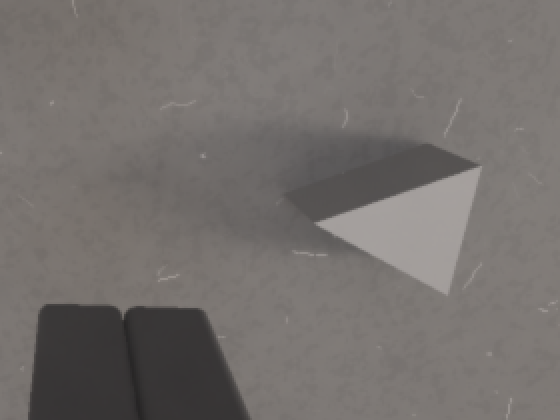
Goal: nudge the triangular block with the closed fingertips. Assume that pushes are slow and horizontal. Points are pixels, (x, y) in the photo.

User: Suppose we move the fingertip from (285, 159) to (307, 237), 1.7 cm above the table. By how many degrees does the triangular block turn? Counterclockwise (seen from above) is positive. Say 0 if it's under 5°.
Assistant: 45
